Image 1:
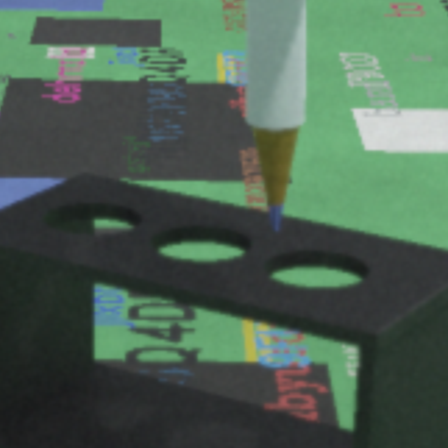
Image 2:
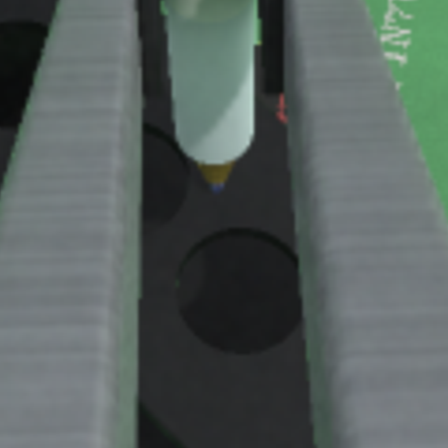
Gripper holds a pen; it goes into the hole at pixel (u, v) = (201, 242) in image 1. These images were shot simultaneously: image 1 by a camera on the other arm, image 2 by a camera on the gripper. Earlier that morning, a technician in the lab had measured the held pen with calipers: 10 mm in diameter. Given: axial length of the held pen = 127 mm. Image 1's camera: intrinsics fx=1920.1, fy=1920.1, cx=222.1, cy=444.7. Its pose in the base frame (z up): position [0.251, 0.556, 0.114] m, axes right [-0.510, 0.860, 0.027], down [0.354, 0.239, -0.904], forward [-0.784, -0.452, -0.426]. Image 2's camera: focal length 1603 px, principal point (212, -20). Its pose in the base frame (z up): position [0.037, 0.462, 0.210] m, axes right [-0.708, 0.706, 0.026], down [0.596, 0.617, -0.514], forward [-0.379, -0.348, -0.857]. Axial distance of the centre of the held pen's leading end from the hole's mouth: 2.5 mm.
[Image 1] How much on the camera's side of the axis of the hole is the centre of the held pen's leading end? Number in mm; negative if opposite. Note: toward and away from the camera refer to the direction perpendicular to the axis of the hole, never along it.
-0.8
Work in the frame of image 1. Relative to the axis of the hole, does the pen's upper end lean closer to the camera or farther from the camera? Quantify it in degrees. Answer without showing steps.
closer, 1°
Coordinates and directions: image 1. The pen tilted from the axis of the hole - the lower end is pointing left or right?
right
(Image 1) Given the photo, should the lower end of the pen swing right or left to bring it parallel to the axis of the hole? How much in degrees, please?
left, 2°
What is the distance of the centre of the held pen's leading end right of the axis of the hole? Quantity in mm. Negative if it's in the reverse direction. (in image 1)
13.0
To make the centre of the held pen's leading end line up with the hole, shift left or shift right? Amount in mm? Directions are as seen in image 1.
left, 13.0 mm
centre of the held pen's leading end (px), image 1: (275, 229)
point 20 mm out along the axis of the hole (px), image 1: (204, 131)
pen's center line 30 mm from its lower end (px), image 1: (276, 61)
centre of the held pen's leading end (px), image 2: (216, 189)
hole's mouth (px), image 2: (125, 177)
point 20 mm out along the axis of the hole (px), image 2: (122, 114)
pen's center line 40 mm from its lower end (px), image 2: (211, 54)
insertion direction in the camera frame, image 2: [-0.03, 0.51, 0.86]
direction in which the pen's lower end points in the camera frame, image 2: [0.02, 0.51, 0.86]
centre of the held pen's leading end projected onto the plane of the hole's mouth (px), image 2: (215, 196)
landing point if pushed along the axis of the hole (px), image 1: (275, 243)
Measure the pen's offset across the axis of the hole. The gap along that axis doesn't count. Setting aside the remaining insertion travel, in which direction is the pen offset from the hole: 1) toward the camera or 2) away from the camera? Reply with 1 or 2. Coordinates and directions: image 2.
1
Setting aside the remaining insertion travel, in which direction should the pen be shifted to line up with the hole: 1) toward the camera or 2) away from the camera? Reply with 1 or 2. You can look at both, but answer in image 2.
2
